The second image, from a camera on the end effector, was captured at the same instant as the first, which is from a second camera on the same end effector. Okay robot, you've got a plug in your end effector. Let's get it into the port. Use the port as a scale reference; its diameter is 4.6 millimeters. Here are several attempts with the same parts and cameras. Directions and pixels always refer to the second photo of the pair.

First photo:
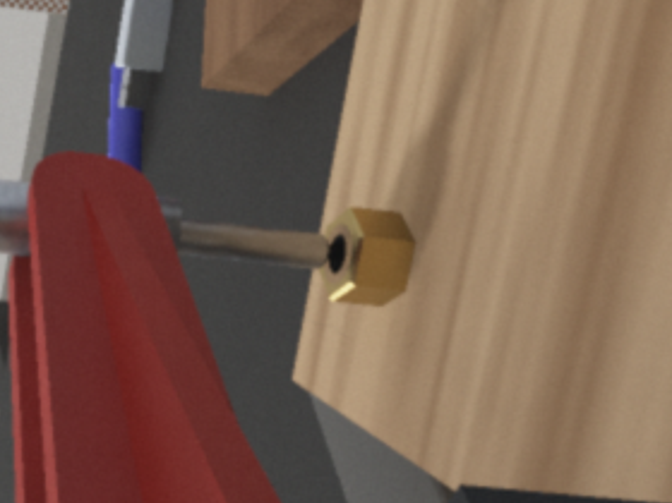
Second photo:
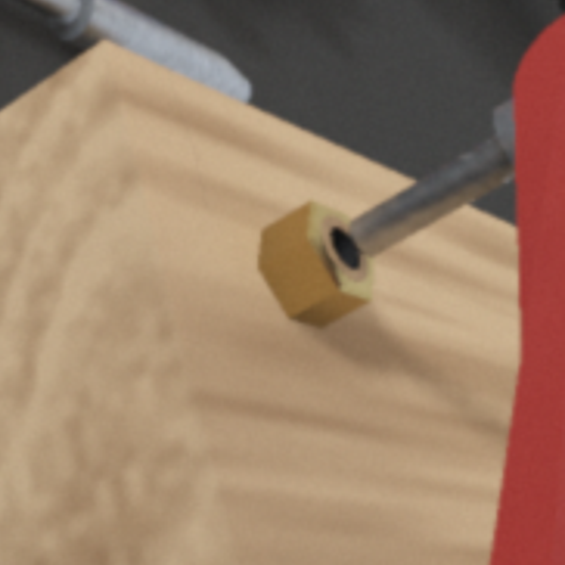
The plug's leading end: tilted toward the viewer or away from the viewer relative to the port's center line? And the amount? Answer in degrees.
0°
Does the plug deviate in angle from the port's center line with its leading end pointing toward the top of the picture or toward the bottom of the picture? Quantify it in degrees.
0°
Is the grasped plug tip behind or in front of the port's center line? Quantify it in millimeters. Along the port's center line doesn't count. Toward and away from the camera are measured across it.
0 mm
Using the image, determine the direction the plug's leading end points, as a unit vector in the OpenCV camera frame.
[-0.80, 0.46, 0.38]

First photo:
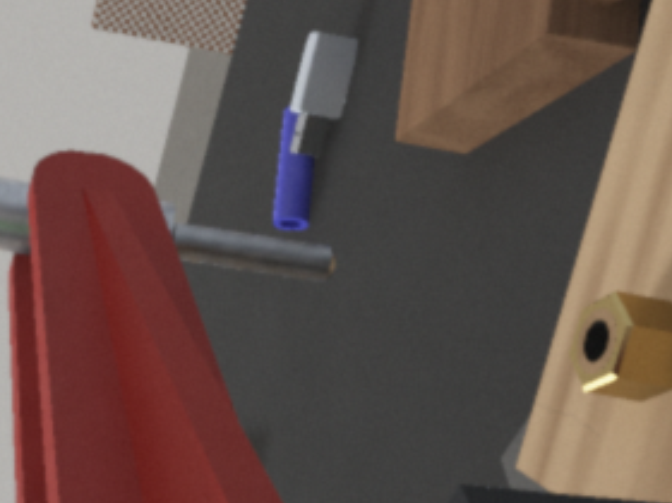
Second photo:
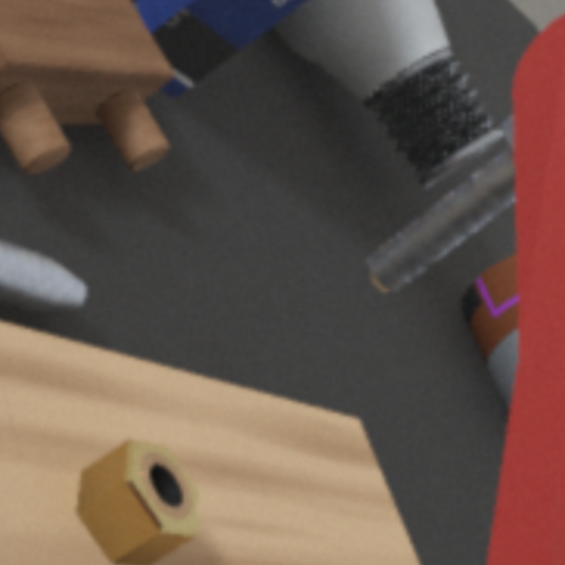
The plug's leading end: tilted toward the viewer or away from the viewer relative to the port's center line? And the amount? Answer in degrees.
0°
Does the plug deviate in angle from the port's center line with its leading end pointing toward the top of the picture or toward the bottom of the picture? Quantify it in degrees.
down, 4°
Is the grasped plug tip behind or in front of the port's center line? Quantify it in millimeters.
behind, 5 mm
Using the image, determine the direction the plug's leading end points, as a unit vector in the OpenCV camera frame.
[-0.76, 0.59, 0.28]
